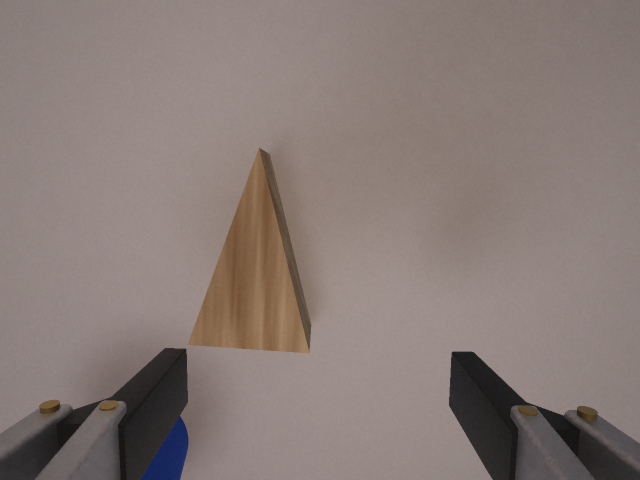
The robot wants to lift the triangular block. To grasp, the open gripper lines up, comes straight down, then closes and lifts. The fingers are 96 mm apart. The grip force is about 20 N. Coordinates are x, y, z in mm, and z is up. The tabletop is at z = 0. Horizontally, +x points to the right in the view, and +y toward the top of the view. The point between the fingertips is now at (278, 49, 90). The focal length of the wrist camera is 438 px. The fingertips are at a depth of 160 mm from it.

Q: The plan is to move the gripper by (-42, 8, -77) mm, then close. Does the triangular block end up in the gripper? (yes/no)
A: yes

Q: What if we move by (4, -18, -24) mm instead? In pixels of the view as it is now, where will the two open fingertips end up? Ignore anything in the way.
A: (216, 393) and (442, 395)

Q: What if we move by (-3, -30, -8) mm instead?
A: (187, 440) and (432, 443)

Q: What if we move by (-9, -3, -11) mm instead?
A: (173, 371) and (418, 374)

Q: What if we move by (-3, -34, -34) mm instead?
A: (205, 416) and (417, 418)

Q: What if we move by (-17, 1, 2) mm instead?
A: (136, 375) and (403, 378)

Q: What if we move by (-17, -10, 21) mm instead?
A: (116, 434) and (415, 438)

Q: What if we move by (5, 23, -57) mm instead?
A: (231, 280) and (428, 282)

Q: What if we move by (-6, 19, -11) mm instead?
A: (177, 317) and (427, 320)
